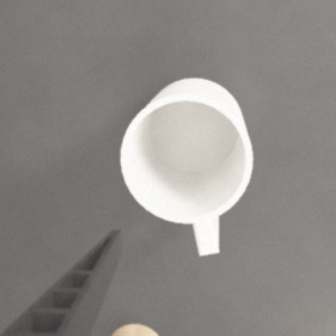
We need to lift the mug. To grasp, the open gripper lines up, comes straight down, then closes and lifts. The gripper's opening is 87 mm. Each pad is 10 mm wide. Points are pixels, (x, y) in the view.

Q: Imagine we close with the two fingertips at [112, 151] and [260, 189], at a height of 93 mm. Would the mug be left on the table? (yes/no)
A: yes
